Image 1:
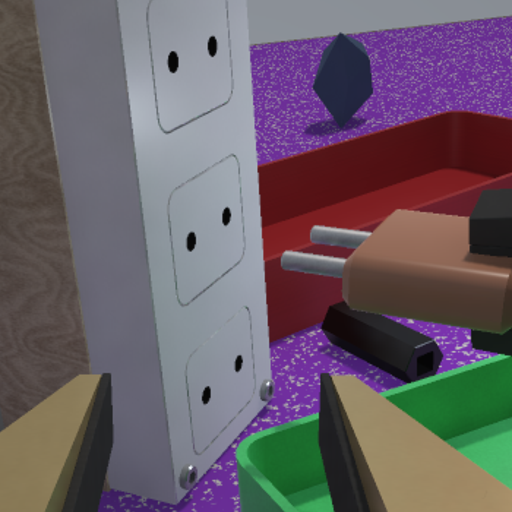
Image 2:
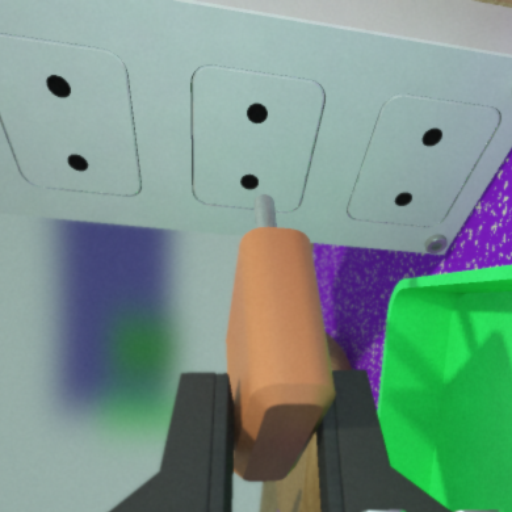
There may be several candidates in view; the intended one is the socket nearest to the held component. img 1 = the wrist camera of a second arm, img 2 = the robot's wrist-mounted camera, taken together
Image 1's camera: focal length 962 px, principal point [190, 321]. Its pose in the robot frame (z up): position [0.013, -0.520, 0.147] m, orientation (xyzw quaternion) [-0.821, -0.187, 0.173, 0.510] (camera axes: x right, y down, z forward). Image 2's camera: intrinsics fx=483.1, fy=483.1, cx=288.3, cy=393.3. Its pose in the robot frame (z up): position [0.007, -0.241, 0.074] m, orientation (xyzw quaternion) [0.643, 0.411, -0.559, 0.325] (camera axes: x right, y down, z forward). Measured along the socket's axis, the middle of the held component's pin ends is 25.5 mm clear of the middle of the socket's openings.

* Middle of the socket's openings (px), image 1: [209, 228]
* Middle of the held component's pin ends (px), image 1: [298, 246]
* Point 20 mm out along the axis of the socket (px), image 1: [281, 235]
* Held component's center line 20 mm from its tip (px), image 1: [380, 257]
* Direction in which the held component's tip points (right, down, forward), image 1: [-0.89, -0.16, 0.42]
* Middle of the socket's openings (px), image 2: [253, 150]
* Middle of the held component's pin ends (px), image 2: [257, 235]
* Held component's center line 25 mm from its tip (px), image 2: [265, 322]
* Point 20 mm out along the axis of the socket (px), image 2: [253, 207]
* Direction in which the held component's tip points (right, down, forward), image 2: [-0.10, -0.87, 0.47]
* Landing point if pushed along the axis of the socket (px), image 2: [256, 160]
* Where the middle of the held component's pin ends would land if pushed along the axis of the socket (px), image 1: [204, 236]
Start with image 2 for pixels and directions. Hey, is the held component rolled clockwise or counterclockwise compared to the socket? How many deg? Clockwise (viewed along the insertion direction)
2 degrees clockwise
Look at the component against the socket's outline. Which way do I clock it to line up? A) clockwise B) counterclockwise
B
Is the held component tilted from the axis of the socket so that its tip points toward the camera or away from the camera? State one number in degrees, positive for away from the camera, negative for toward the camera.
2
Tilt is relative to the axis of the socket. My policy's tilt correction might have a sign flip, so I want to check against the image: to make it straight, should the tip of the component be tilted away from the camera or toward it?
The tip should be tilted toward the camera.
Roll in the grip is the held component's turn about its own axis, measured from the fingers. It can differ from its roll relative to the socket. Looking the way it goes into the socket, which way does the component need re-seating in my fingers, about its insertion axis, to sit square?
Counterclockwise
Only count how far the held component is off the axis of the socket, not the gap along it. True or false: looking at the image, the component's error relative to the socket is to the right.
True
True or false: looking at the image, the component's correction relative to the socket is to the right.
False
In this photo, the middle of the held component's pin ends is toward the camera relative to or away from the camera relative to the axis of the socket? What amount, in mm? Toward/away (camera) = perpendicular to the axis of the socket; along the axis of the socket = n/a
3 mm away
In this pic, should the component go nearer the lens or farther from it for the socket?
Nearer
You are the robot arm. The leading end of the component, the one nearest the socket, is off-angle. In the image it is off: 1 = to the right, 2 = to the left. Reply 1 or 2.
2
